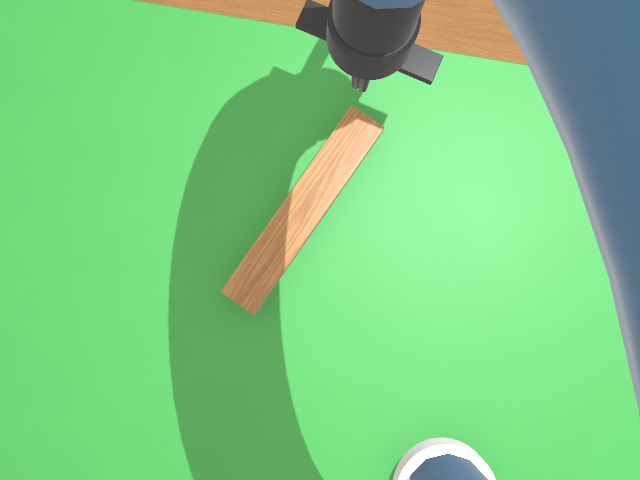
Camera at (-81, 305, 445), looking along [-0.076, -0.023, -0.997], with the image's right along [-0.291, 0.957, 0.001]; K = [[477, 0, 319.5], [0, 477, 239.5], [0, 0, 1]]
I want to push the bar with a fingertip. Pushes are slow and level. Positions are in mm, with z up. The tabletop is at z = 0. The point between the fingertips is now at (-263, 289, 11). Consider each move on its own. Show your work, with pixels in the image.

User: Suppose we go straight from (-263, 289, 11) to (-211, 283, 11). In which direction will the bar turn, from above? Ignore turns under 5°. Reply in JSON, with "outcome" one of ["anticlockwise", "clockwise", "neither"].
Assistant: Center of mass: (303, 209)
Path: (359, 86) to (337, 136)
Looking along the push, its line passes 1 mm left of the center of mass.
That leaves almost no lever to turn it.
Answer: {"outcome": "neither"}

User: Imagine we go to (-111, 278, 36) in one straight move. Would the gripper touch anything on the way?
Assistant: Path of the gripper's tip: (359, 86) to (299, 235)
Height above the table: 11 mm to 36 mm
After 18 mm, a finger hits the bar at (353, 106).
Answer: Yes.

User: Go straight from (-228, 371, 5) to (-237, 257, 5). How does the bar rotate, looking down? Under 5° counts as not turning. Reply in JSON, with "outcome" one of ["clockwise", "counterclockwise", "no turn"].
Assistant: Center of mass: (303, 209)
Path: (432, 148) to (319, 105)
Looking along the push, its line passes 98 mm right of the center of mass.
Pushing on the right turns it counterclockwise.
Answer: {"outcome": "counterclockwise"}

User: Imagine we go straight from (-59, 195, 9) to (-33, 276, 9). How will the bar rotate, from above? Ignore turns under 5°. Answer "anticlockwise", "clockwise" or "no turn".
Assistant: Center of mass: (303, 209)
Path: (197, 265) to (273, 319)
Looking along the push, its line passes 98 mm right of the center of mass.
Pushing on the right turns it counterclockwise.
Answer: anticlockwise

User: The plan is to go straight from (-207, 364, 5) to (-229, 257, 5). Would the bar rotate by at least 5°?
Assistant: Center of mass: (303, 209)
Path: (418, 167) to (316, 112)
Looking along the push, its line passes 87 mm right of the center of mass.
Pushing on the right turns it counterclockwise.
Answer: Yes.

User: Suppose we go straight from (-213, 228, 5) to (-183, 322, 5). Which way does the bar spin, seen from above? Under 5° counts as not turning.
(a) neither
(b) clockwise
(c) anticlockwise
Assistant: Center of mass: (303, 209)
Path: (282, 120) to (368, 178)
Looking along the push, its line passes 59 mm left of the center of mass.
Pushing on the left turns it clockwise.
Answer: b
